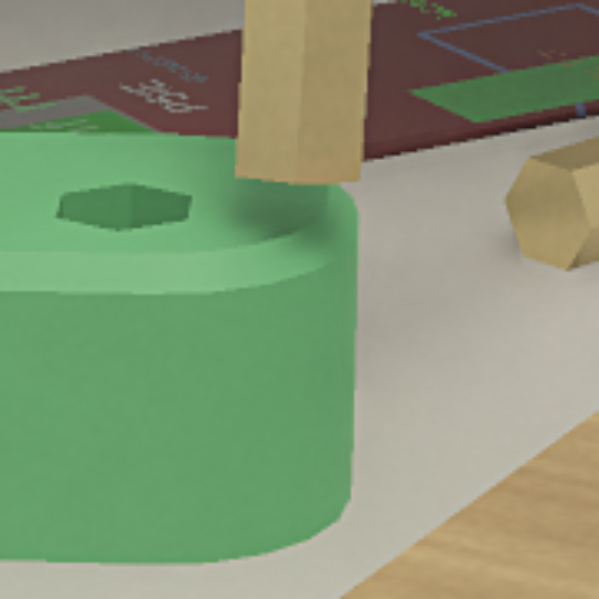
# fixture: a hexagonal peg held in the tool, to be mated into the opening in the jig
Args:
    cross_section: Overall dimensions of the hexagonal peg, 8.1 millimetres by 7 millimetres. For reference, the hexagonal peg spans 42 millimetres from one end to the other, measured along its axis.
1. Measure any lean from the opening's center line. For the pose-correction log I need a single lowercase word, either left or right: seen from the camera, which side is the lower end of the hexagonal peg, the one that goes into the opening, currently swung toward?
left
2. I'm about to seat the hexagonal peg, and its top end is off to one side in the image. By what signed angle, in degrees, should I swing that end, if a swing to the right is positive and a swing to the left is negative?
-2.6°
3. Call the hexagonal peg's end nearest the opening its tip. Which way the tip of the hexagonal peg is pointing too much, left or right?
It points too much to the left.
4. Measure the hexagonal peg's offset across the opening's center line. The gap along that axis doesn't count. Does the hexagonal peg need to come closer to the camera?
No.
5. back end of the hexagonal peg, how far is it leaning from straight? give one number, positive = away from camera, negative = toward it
+11.1°
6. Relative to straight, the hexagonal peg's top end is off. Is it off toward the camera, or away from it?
away
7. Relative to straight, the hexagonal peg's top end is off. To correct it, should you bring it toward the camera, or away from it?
toward
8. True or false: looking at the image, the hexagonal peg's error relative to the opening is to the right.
True
